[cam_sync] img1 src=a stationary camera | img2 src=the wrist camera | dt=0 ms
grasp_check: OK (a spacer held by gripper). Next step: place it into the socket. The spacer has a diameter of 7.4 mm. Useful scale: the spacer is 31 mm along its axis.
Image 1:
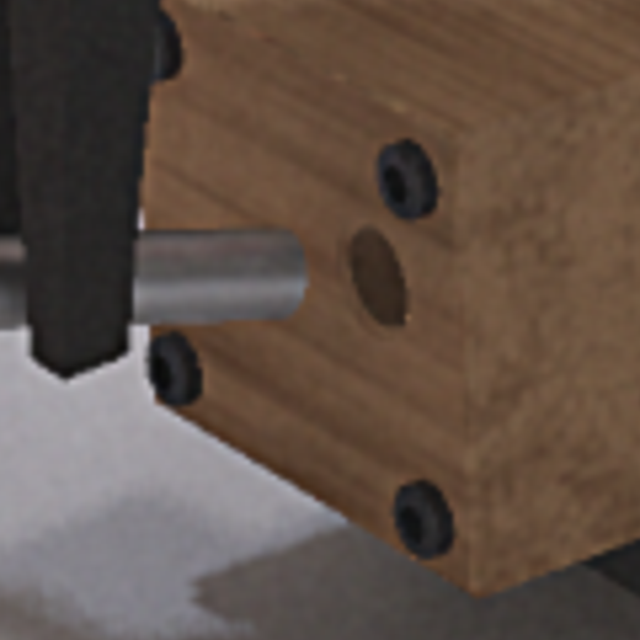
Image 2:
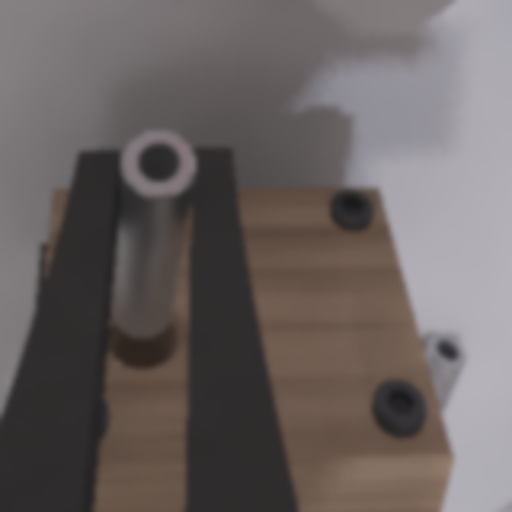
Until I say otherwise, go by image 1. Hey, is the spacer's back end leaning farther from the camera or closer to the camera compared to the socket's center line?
closer
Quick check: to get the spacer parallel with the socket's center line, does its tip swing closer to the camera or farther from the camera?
closer
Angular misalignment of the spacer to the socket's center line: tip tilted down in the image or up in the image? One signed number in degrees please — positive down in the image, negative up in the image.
13.5
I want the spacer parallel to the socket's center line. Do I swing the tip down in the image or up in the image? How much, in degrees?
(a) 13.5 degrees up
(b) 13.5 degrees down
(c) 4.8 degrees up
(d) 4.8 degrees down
a
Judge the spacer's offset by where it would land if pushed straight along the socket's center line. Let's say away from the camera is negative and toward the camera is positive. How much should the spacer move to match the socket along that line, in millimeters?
-2.2 mm
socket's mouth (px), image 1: (371, 279)
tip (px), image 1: (279, 272)
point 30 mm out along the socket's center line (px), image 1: (54, 387)
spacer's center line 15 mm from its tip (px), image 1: (124, 277)
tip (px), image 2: (143, 305)
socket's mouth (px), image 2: (143, 333)
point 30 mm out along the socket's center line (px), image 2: (159, 145)
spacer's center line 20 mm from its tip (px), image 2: (152, 219)
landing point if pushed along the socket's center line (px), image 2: (138, 359)
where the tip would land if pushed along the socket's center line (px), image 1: (373, 241)
